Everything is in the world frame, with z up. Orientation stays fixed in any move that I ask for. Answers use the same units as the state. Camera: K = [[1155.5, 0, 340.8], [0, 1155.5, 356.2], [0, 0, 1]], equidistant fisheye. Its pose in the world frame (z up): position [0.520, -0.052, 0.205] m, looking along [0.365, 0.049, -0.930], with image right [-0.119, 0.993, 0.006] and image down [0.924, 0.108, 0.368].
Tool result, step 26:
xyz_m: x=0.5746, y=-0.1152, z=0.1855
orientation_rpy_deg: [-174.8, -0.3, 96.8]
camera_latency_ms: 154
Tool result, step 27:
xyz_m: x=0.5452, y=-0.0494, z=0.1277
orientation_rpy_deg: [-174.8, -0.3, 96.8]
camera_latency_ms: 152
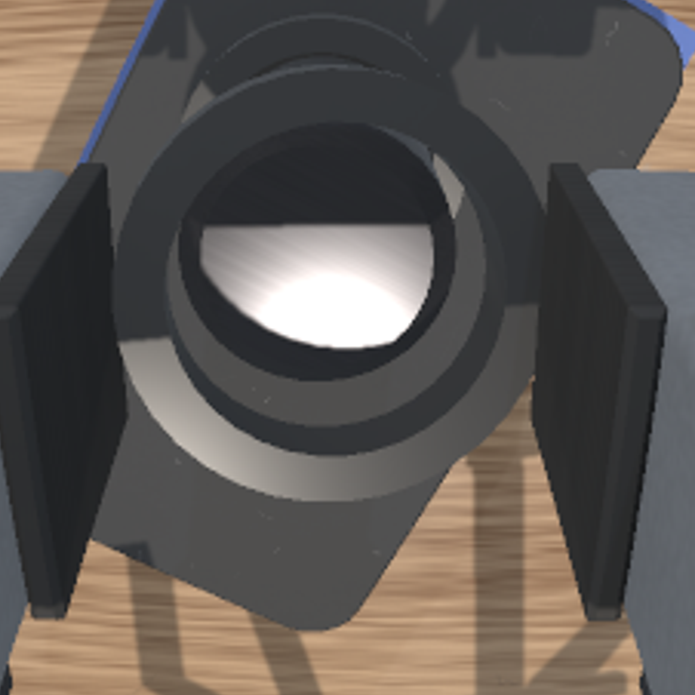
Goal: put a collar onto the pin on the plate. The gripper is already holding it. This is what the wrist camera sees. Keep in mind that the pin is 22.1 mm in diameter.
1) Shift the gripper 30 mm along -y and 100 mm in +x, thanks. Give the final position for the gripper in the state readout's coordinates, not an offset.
x=0.6452, y=-0.0794, z=0.1277
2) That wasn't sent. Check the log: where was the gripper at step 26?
x=0.5746, y=-0.1152, z=0.1855
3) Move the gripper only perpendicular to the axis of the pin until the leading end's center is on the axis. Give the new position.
x=0.5452, y=-0.0503, z=0.1277
